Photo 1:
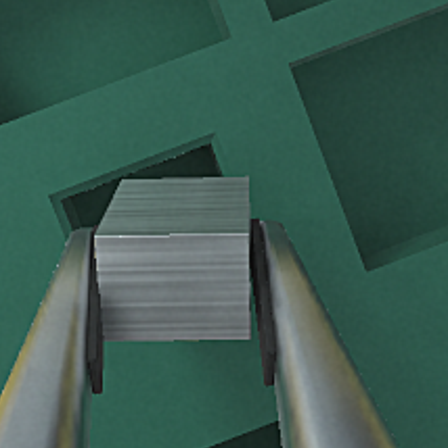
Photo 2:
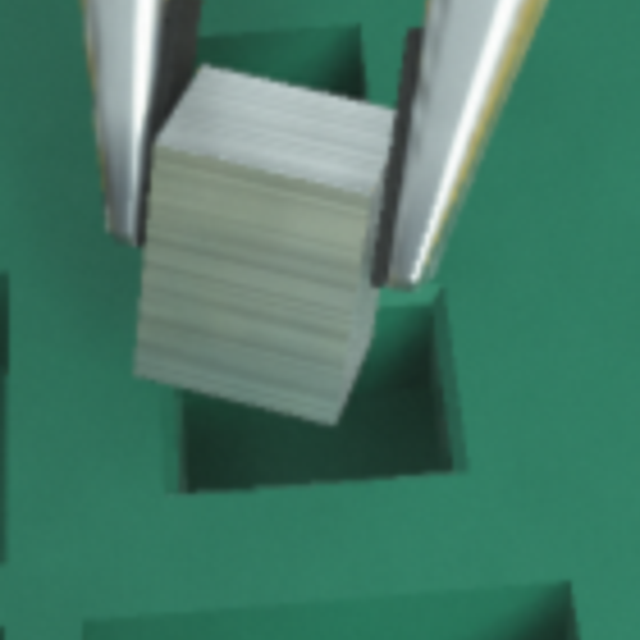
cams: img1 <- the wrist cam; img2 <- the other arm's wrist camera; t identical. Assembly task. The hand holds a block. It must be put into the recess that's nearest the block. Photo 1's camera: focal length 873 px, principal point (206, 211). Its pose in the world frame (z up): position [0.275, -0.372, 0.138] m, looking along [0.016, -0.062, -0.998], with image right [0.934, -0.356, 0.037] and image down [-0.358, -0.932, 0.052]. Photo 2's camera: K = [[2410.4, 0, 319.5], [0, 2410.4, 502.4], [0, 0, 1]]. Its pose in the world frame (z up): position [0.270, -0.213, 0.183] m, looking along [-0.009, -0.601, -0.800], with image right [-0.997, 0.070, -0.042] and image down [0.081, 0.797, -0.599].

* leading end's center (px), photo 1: (187, 223)
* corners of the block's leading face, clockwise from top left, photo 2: (179, 292), (371, 339), (335, 426), (133, 376)
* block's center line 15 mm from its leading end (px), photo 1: (180, 254)
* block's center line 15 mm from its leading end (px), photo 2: (269, 241)
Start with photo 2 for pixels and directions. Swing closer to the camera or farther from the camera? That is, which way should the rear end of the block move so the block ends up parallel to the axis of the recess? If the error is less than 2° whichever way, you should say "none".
closer
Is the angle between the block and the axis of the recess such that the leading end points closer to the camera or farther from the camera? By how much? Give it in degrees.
13° closer
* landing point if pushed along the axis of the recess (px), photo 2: (258, 392)
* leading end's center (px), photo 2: (254, 357)
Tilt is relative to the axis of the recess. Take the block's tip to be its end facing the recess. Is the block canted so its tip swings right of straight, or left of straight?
Left
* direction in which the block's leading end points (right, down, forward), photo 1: [0.05, -0.32, 0.95]
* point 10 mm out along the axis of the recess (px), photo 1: (158, 237)
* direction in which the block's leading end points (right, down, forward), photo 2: [-0.12, 0.77, 0.63]
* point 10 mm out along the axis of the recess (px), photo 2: (303, 327)
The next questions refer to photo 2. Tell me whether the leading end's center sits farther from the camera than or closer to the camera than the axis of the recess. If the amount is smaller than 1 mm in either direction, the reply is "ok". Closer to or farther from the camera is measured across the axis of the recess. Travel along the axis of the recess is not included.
ok
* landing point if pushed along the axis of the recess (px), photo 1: (187, 221)
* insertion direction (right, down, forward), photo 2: [0.04, 0.60, 0.80]
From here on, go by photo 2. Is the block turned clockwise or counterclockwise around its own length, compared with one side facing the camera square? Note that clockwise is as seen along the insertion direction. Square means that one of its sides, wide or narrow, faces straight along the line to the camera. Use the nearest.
clockwise
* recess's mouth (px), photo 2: (308, 386)
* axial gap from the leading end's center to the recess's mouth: 0.59 cm
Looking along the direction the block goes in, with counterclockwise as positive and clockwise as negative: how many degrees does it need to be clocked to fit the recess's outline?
19°
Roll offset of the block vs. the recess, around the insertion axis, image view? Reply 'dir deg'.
cw 19
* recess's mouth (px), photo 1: (159, 233)
